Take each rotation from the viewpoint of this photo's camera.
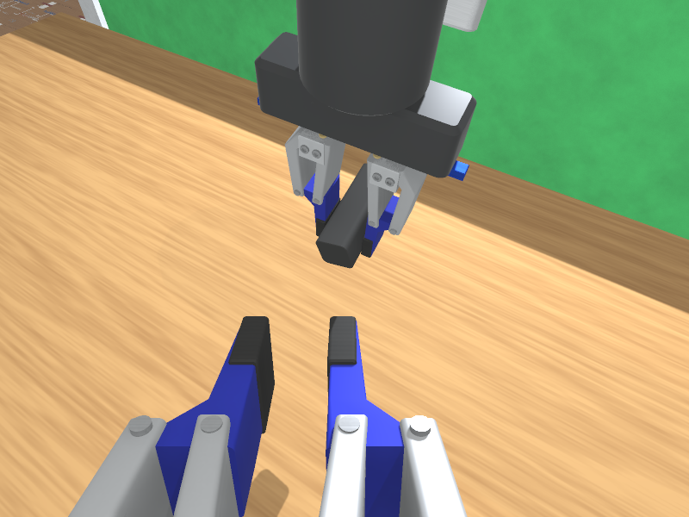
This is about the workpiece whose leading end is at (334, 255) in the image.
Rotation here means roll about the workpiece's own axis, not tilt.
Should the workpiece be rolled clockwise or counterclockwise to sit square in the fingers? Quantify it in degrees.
16.8 degrees clockwise
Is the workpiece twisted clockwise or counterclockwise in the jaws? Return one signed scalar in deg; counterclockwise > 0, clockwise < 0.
16.8
